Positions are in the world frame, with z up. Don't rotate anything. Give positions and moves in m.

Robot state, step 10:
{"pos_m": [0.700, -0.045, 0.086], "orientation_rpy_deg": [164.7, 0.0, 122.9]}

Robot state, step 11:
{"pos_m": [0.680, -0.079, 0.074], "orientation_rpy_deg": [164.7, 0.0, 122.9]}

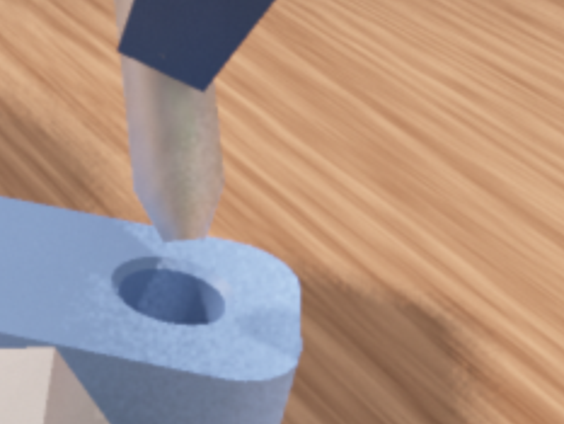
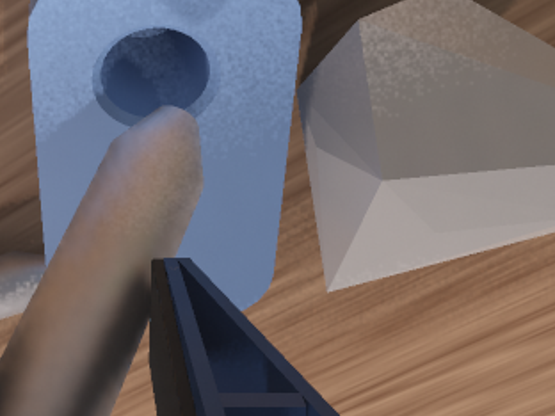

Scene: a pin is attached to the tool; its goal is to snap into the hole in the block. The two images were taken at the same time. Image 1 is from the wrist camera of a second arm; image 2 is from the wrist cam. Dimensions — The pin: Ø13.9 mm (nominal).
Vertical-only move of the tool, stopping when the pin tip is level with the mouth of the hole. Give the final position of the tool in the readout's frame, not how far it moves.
[0.680, -0.079, 0.064]

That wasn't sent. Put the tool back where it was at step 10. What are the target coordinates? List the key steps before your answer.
Now at [0.680, -0.079, 0.074]
Move by [0.020, 0.034, 0.012]
x: 0.680 + 0.020 = 0.700
y: -0.079 + 0.034 = -0.045
z: 0.074 + 0.012 = 0.086
So: [0.700, -0.045, 0.086]

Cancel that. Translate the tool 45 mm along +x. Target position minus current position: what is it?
[0.045, 0.000, 0.000]
